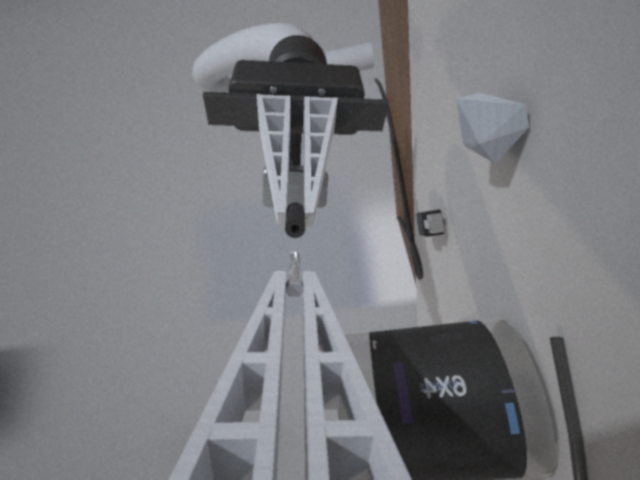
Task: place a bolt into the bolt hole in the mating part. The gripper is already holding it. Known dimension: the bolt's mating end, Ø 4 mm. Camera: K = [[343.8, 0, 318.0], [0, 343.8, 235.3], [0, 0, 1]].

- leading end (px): (294, 255)
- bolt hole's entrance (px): (295, 229)
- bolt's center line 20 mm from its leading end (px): (294, 282)
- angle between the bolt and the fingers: 0 deg
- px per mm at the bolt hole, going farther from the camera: 1.9
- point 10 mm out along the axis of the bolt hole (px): (294, 238)
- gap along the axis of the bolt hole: 25.6 mm
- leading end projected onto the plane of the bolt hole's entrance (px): (295, 229)
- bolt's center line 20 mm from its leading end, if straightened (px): (294, 282)
